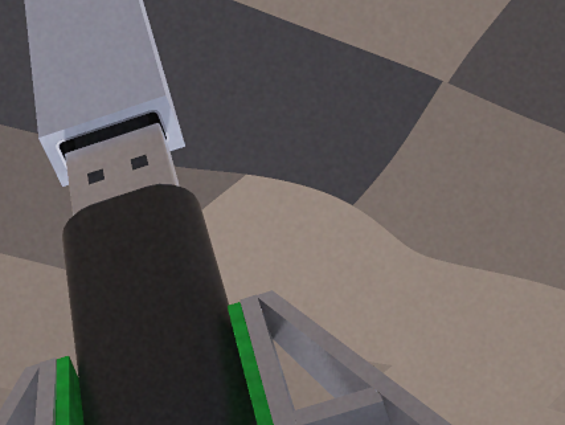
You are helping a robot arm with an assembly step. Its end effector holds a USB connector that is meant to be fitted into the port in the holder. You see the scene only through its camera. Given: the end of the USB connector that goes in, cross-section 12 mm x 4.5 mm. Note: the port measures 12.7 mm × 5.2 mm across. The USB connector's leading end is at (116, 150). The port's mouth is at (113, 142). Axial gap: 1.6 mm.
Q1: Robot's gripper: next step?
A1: It's lined up and straight, so guide it straight in.

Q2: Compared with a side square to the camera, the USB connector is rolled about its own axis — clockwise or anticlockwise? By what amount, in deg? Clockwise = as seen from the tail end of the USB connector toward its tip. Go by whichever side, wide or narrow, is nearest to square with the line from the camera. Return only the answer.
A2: 9.2° anticlockwise
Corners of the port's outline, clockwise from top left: (56, 143), (156, 110), (168, 140), (71, 172)
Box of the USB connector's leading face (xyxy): [64, 121, 169, 178]
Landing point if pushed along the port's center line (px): (115, 141)
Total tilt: 0.2°
